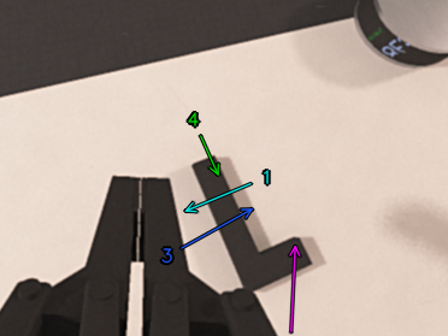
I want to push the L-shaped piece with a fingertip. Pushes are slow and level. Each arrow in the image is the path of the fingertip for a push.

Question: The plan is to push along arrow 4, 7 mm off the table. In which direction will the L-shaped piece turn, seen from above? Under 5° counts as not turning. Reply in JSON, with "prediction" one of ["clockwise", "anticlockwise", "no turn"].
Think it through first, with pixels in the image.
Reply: The push goes from (200, 135) to (217, 174).
In the image, it goes mostly down.
The center of mass is at (242, 229).
The push's line passes through the center of mass.
Pushing down, through the center of mass, slides it with almost no turn.
Answer: {"prediction": "no turn"}
